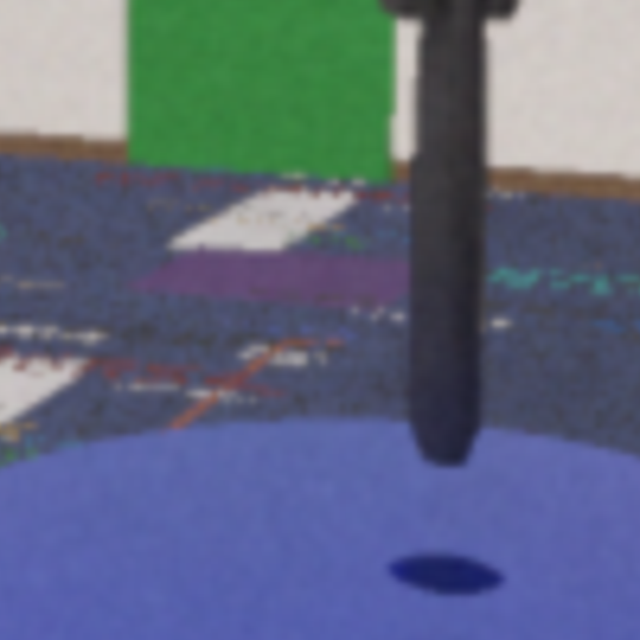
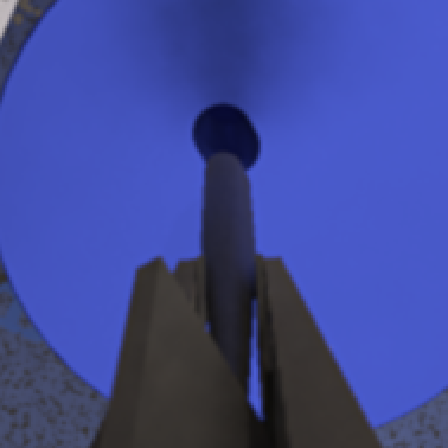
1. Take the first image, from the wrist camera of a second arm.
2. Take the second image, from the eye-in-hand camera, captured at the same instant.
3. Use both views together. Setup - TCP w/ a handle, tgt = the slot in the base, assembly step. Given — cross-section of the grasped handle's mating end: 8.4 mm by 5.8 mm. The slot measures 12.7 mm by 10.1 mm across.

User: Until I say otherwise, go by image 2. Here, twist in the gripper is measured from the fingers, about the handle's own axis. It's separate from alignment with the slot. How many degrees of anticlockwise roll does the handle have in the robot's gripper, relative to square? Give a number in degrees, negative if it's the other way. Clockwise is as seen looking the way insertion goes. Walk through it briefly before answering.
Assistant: Across its leading end, its midline runs from x=217, y=176 to x=237, y=165
Square in the fingers, that would run from x=216, y=171 to x=238, y=170
So it's rolled about 28° anticlockwise
Answer: +28
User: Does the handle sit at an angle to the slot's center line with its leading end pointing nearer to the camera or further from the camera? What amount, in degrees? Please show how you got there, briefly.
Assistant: If it were straight, the handle would be seen about 17° from end-on
It's seen about 17° from end-on
Its tail end leans 17 - 17 = 0°
Answer: 0 deg
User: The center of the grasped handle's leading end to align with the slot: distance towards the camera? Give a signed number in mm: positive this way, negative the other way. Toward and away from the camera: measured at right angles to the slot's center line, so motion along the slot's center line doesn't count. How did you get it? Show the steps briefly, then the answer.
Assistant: Image 2: leading end at x=227, y=170, slot at x=226, y=140
Image 1: leading end at x=443, y=460, slot at x=445, y=573
Let g be the gap along the axis, d the offset away from image 2's camera, and s the offset to the right in image 2
s ≈ 0.1 mm
In image 2 it looks 4.8 mm out along the axis: 0.26 g + 0.97 d = 4.8
In image 1 it looks 11.2 mm out along the axis: 0.94 g + 0.34 d - 0.08 s = 11.2
Solving: g = 11.2 mm, d = 1.9 mm
Answer: +1.9
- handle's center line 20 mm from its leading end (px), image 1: x=447, y=264
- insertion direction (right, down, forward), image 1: [-0.03, 0.96, 0.26]
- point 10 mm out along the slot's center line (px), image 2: x=226, y=156
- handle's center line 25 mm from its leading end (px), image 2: x=228, y=225
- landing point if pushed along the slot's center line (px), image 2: x=227, y=151
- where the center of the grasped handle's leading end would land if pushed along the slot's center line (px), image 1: x=440, y=567
